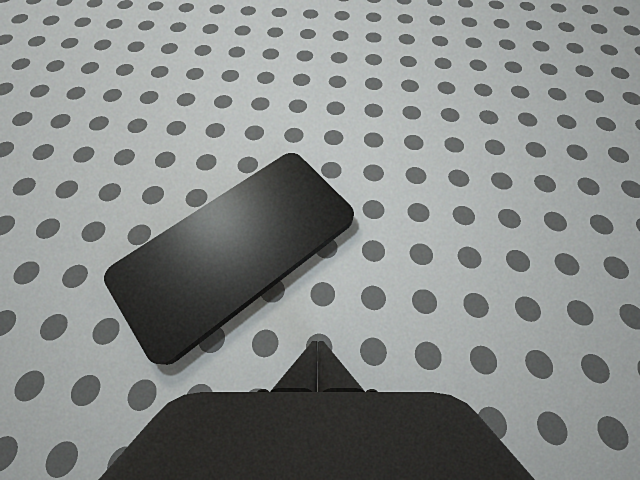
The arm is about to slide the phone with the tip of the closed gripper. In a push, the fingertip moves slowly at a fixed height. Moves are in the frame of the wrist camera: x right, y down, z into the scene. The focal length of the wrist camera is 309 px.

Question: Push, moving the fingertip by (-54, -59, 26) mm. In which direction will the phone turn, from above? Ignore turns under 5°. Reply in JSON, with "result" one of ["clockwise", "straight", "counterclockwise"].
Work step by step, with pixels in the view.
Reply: The push goes from (317, 350) to (233, 242).
In the view, it goes mostly up.
The center of mass is at (236, 245).
The push's line passes through the center of mass.
Pushing up, through the center of mass, slides it with almost no turn.
Answer: {"result": "straight"}

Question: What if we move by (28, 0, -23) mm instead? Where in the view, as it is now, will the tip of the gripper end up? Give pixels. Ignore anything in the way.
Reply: (376, 368)
